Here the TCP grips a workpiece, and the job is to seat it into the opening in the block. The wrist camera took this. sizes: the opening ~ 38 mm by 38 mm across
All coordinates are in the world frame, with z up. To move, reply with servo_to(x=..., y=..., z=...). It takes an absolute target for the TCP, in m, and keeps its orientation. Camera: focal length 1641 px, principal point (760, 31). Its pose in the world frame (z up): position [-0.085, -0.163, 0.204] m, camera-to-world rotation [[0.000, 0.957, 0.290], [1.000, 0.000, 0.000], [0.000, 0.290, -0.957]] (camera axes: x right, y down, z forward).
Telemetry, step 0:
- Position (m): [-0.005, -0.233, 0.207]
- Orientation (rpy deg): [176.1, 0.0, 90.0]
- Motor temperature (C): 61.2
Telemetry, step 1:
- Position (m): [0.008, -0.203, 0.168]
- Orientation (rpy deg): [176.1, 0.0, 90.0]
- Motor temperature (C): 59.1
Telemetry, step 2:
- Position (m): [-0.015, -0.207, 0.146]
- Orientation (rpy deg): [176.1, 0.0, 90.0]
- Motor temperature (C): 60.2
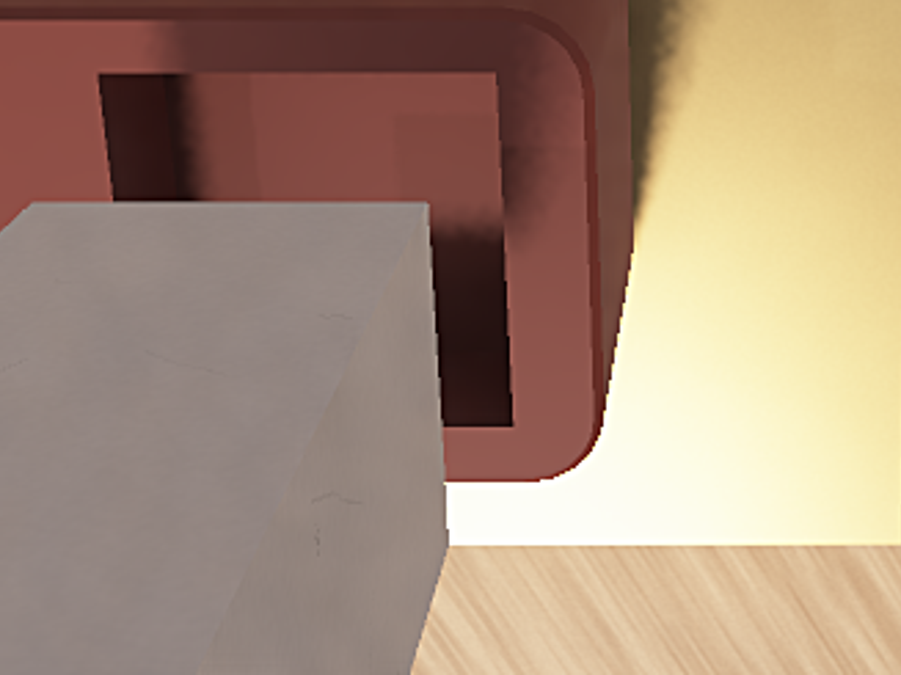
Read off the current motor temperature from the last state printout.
60.2 C
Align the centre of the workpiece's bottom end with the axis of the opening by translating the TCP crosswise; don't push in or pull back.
servo_to(x=-0.017, y=-0.207, z=0.146)
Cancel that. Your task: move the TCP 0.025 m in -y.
servo_to(x=-0.015, y=-0.232, z=0.146)
